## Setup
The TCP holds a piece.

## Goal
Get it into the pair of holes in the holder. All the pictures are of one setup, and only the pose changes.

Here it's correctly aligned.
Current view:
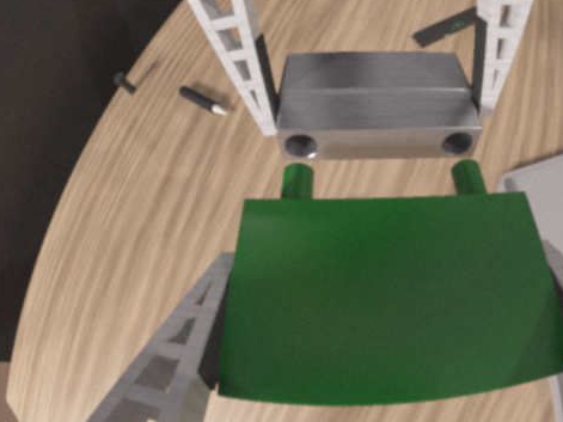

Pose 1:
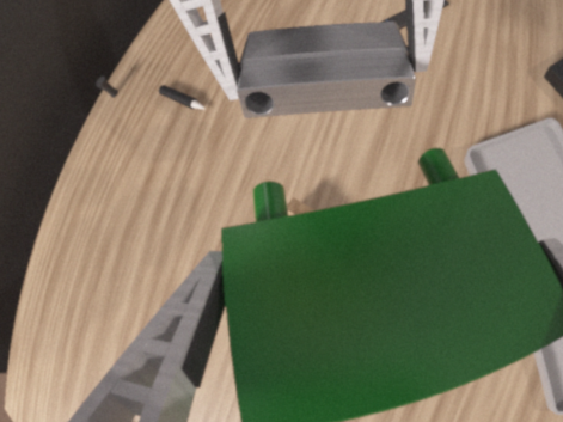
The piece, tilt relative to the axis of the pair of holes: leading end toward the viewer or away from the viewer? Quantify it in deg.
Away, 0.1°
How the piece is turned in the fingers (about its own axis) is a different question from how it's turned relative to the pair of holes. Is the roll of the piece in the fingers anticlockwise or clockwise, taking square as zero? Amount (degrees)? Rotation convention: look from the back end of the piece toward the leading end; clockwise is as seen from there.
Anticlockwise, 0.1°
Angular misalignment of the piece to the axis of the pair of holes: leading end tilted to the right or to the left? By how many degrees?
Left, 8.9°

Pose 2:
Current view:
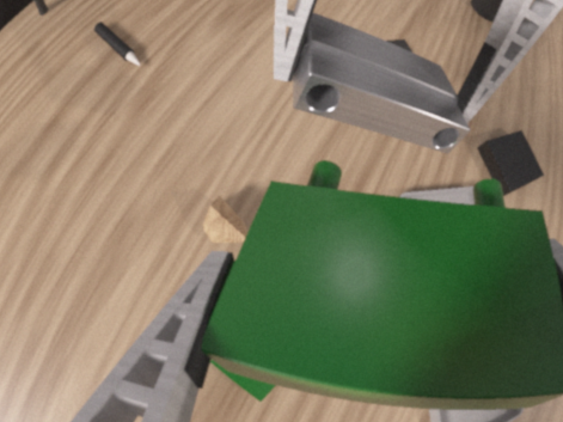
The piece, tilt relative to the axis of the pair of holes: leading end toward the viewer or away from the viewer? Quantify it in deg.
Away, 12.3°
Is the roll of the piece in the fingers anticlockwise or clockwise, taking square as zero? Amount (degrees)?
Clockwise, 0.3°
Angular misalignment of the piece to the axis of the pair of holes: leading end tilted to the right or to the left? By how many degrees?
Right, 13.3°

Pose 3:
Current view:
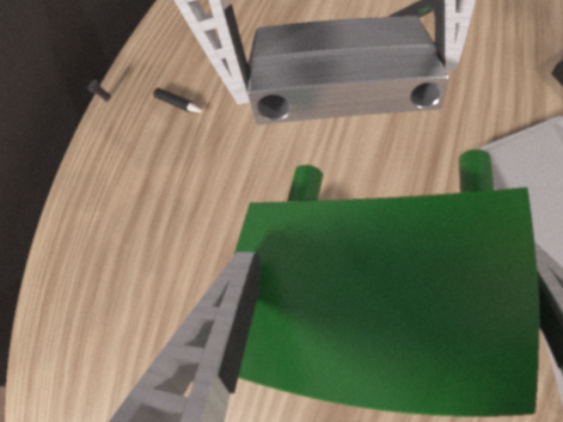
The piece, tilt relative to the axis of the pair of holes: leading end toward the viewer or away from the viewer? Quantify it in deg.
Toward, 2.4°
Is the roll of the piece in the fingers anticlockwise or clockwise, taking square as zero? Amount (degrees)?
Anticlockwise, 19.4°
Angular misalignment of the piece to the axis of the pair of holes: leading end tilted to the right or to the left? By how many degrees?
Right, 15.2°
